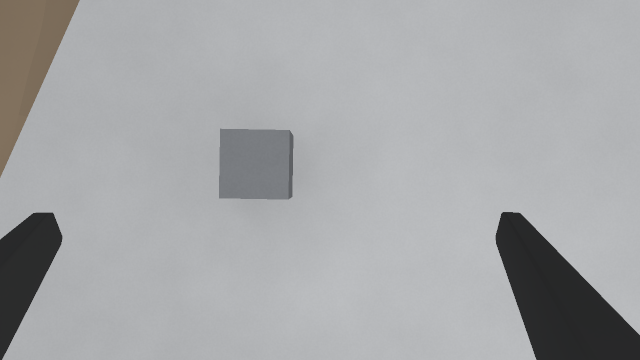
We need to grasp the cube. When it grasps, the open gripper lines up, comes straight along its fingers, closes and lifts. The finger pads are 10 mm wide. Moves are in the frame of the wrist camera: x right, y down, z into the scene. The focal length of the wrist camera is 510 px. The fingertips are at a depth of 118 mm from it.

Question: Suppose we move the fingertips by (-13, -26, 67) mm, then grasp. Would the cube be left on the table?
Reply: No.

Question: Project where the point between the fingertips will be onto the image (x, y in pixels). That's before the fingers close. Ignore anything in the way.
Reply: (257, 136)

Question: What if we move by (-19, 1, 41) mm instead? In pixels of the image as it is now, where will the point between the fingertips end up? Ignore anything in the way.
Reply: (228, 215)

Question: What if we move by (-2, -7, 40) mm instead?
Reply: (283, 190)

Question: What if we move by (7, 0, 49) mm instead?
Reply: (312, 212)

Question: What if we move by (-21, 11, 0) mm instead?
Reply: (187, 271)
